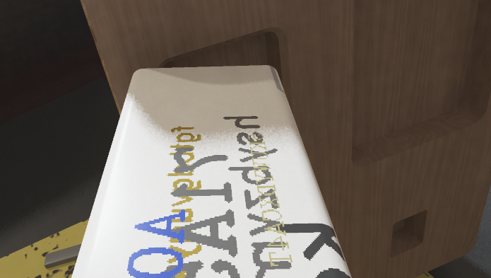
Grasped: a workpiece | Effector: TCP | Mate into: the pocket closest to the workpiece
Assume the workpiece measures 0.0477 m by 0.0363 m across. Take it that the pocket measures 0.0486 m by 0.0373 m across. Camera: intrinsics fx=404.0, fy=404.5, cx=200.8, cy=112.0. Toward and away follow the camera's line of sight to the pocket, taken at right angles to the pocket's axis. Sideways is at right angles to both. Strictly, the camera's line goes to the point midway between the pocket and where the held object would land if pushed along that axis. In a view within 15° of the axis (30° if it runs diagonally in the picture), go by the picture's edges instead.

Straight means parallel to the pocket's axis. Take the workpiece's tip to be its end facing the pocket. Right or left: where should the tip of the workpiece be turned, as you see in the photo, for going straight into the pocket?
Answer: left
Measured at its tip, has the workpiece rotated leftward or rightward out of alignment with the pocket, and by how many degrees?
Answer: Rightward, 17°
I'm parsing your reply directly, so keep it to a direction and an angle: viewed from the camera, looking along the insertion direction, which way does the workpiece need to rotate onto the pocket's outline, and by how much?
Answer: counterclockwise 9°
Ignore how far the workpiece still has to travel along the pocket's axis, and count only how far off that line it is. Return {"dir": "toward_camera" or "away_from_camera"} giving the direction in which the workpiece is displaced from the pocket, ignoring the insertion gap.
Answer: {"dir": "toward_camera"}
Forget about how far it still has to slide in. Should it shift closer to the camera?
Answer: No
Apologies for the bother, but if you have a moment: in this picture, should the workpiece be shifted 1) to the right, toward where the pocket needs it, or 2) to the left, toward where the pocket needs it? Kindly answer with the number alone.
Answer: 1
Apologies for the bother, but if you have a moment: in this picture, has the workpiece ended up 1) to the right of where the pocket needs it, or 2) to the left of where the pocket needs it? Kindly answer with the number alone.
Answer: 2
